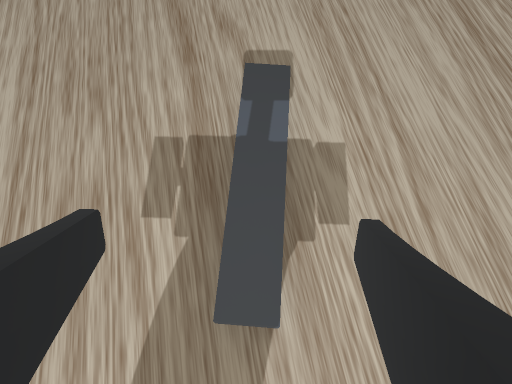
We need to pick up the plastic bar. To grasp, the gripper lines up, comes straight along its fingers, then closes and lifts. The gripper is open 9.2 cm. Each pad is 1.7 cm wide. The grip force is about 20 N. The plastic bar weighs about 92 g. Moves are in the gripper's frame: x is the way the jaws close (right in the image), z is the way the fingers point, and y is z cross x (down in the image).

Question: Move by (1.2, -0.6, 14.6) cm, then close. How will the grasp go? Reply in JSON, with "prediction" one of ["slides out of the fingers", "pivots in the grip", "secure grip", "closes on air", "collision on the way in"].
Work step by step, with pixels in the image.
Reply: Open fingertips: (201, 124) and (324, 128)
Their height above the table: 1.3 cm
Way in: clear.
The fingers overlap it by 1.1 cm from their tips.
Width at the pads: 3.8 cm
Once gripped, the pads press on it head-on.
Weight: about 92 g
Center of mass: (258, 174)
The pads can hold that.
Answer: {"prediction": "secure grip"}
